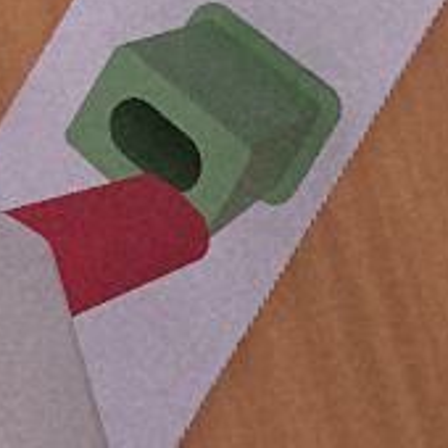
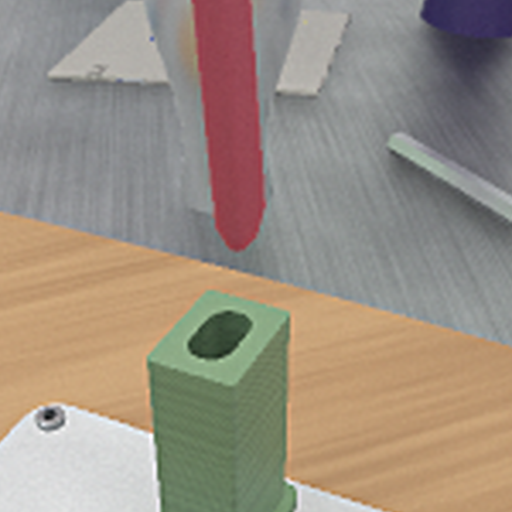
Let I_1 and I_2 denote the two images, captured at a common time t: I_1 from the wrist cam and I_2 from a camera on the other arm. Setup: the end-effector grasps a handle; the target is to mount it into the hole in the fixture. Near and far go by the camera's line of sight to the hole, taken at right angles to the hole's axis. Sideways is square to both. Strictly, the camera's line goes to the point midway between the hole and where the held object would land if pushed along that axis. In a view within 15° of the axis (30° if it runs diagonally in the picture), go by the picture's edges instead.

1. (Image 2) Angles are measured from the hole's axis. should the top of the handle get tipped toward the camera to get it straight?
no

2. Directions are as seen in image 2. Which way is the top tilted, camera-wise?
Toward the camera.

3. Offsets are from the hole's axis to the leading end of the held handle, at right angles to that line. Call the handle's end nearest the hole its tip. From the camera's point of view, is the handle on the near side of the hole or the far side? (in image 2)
The far side.

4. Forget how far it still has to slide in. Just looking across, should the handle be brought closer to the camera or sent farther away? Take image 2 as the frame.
closer

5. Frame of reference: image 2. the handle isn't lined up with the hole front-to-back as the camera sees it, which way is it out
back, away from the camera

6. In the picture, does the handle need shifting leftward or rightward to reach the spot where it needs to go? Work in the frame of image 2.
It needs shifting leftward.

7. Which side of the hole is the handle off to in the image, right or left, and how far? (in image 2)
Right, 3.3 mm

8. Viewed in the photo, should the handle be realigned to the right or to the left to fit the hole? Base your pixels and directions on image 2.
Left

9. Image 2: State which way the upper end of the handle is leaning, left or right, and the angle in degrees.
Left, 4 degrees

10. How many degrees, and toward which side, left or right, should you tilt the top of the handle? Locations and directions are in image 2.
4 degrees, right
